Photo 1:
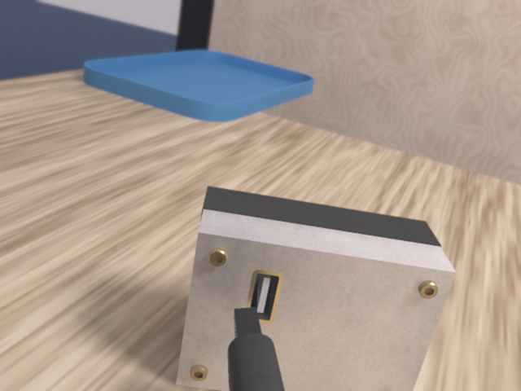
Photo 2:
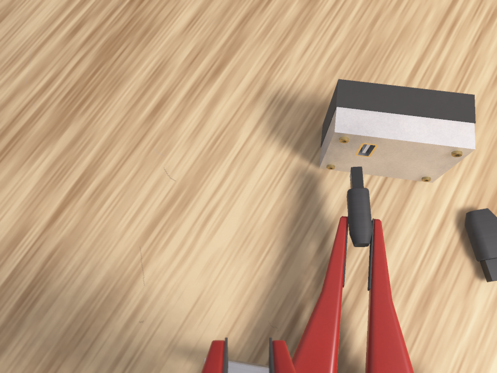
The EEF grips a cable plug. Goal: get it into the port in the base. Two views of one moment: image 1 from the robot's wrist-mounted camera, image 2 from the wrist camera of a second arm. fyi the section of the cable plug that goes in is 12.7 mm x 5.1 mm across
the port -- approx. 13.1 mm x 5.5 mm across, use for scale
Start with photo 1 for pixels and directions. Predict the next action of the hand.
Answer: Swing the cable plug's tail end 8° left, pivoting on its tip. Twist it 10° clockwise, as seen from its tail end. Move the cable plug 4 mm right and 2 mm toward the camera. Then guide it straight in.
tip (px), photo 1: [245, 329]
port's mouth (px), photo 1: [263, 297]
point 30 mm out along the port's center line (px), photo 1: [264, 384]
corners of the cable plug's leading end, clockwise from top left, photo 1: [233, 307], [256, 306], [256, 350], [234, 352]
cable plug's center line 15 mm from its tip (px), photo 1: [253, 377]
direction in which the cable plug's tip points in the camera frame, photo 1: [-0.13, -0.42, 0.90]
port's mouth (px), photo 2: [366, 150]
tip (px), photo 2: [355, 171]
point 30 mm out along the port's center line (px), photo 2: [362, 209]
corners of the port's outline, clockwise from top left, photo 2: [363, 144], [375, 145], [368, 156], [357, 154]
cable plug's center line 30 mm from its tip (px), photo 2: [360, 232]
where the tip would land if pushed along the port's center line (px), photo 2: [357, 151]
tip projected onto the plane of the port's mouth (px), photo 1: [246, 303]
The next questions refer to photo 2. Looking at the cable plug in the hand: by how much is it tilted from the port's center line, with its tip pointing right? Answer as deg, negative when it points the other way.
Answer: -8
